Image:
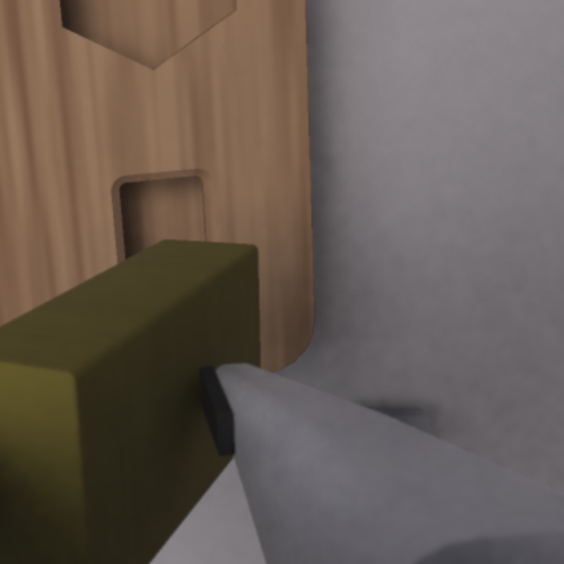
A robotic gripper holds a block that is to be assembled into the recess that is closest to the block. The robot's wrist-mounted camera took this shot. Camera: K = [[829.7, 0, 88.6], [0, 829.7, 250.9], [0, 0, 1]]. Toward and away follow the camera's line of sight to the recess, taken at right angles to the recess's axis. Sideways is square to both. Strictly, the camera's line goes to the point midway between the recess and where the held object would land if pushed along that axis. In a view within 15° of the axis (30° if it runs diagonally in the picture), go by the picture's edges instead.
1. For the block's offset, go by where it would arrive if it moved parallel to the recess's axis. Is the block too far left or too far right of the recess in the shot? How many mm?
Right, 1.5 mm
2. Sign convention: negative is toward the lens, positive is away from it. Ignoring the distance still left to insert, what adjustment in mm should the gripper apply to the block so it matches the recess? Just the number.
-3.0
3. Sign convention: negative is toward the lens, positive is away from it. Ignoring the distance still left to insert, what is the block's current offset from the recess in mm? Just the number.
3.0
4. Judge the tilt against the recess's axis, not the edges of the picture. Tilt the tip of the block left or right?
Left
